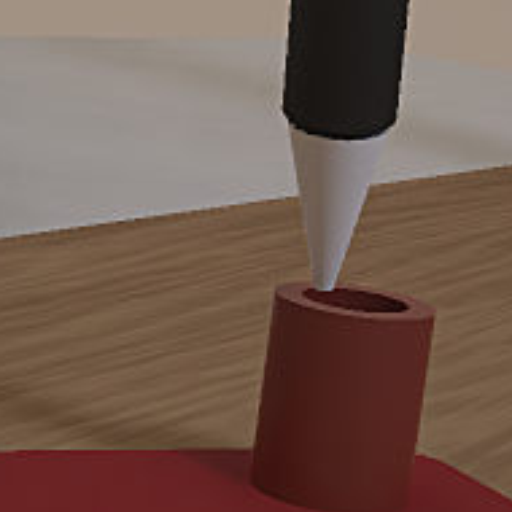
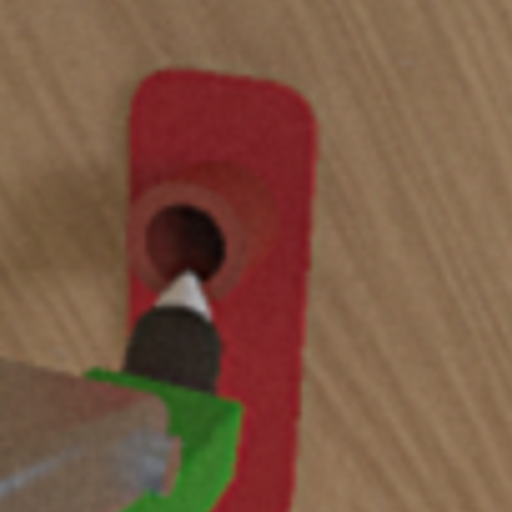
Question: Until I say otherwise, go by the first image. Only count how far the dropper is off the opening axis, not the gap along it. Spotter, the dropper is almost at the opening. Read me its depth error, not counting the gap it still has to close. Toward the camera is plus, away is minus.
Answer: +3.4 mm
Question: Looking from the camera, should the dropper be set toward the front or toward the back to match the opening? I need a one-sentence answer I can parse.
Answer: It should be set toward the back.
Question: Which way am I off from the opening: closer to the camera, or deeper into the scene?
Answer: Closer to the camera.
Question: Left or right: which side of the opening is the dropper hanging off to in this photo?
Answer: left
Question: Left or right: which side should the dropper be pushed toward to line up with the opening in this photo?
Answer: right
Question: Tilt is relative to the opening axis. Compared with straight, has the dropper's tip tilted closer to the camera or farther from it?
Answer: Farther from the camera.
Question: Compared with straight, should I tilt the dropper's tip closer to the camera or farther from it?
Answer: Closer to the camera.
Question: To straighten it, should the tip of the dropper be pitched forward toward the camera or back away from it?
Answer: The tip should be pitched forward toward the camera.
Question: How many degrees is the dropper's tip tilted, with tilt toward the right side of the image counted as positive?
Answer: 2°
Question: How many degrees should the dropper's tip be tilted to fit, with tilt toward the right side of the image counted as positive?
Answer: -2°
